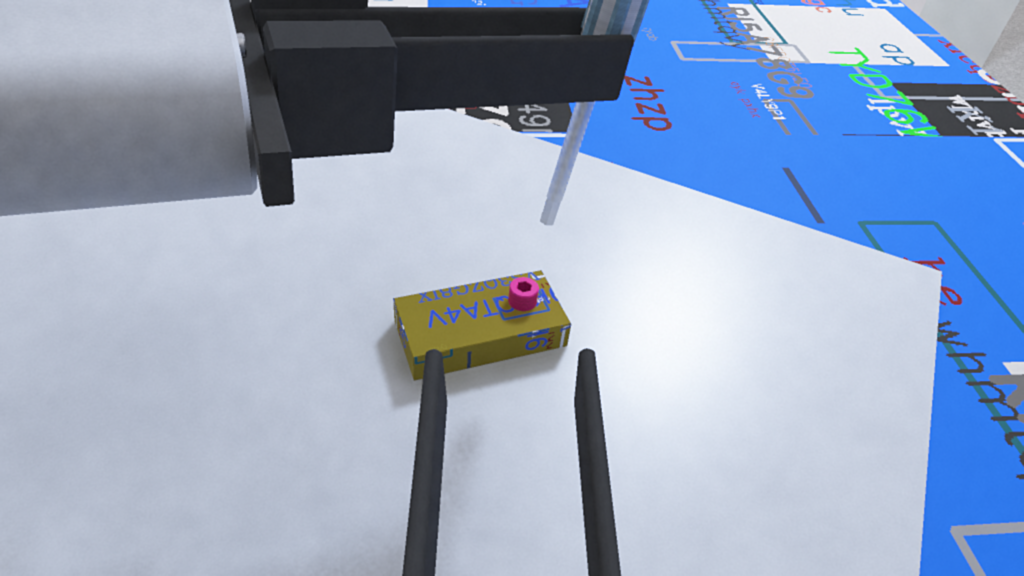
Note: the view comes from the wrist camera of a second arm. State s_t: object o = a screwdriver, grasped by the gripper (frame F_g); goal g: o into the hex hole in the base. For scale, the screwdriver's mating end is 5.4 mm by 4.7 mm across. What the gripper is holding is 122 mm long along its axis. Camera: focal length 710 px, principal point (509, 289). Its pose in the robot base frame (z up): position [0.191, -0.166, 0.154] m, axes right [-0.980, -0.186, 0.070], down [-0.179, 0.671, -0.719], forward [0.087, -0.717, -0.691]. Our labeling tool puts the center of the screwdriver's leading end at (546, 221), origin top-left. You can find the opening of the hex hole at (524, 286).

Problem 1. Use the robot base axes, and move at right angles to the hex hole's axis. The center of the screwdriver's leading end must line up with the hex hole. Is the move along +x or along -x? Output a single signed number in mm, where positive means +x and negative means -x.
+4.9

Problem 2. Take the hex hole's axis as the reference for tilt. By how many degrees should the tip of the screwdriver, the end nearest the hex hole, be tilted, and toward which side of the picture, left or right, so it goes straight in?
8.7° to the right

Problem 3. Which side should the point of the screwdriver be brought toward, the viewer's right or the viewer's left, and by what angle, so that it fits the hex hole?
The viewer's right, 8.7°

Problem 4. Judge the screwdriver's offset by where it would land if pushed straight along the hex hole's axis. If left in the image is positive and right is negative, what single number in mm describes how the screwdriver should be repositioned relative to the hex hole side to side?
+5.0 mm

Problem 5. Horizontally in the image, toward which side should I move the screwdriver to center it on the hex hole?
The left.

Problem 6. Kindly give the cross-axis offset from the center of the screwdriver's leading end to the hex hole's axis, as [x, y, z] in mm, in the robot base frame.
[4.9, 0.8, 0.0]

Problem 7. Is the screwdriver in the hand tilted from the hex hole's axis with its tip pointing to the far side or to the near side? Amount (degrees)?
Near side, 3.7 degrees

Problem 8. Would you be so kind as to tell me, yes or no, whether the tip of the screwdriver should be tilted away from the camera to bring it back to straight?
Yes

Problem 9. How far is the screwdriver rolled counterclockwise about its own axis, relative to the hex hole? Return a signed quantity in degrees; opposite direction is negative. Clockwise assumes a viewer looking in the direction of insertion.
+1.0

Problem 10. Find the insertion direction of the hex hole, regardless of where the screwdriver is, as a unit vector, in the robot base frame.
[0.00, 0.00, -1.00]
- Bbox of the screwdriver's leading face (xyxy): [539, 217, 553, 226]
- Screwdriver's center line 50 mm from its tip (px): (590, 86)
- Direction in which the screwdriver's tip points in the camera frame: [-0.23, 0.73, 0.64]
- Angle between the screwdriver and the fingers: 94.8 degrees
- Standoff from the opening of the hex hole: 30.9 mm
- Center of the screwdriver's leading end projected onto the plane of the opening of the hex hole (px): (537, 287)
